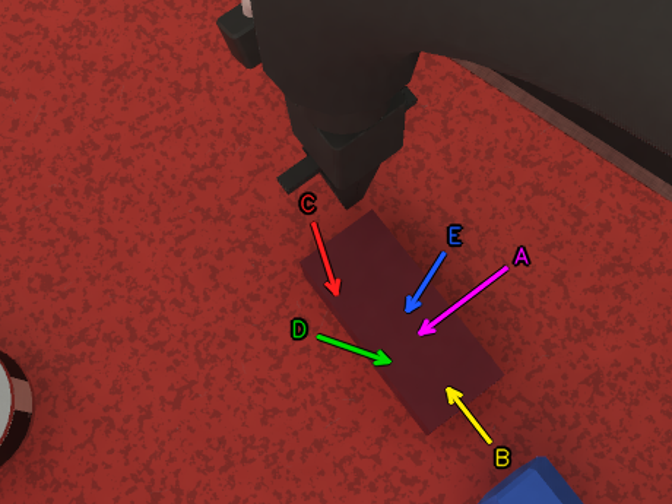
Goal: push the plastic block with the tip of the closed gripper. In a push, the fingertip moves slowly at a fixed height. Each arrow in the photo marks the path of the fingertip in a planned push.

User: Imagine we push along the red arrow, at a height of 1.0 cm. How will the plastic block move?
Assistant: It slides, and turns counterclockwise by about 5° (seen from above).
